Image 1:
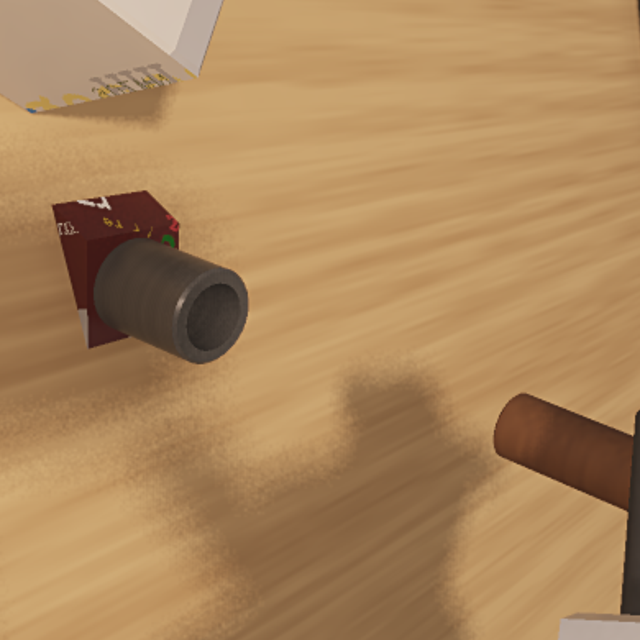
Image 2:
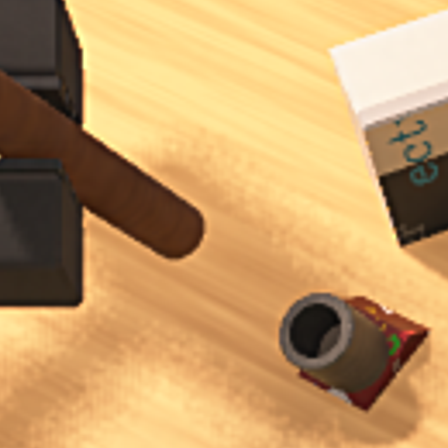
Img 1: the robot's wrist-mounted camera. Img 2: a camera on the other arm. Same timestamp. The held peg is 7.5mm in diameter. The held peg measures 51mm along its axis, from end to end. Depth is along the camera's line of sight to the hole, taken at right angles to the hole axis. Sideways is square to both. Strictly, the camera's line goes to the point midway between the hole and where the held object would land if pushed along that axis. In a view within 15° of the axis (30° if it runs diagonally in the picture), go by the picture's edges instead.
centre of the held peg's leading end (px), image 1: (511,423)
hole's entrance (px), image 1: (214,317)
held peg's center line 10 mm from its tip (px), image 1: (589,456)
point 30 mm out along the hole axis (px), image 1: (407,396)
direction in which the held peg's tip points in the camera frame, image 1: [-0.85, -0.33, 0.41]
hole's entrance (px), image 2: (315,330)
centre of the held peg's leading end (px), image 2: (179,232)
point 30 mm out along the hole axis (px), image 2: (217,267)
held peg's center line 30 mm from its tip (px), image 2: (28,133)
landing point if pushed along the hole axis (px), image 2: (326,329)
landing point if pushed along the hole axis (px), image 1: (224,307)
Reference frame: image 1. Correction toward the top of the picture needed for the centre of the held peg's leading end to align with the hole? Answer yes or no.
no
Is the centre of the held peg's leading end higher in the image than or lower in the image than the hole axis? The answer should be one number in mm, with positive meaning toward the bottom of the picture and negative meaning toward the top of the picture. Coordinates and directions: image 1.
-1.6
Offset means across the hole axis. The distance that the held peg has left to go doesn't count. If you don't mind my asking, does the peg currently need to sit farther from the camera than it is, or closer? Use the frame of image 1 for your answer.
closer
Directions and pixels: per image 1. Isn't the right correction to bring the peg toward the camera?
Yes
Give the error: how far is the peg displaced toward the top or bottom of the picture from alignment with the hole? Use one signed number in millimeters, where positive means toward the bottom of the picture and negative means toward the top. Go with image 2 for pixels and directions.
-1.0 mm
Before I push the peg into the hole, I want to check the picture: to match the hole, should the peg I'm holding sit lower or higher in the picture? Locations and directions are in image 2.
lower
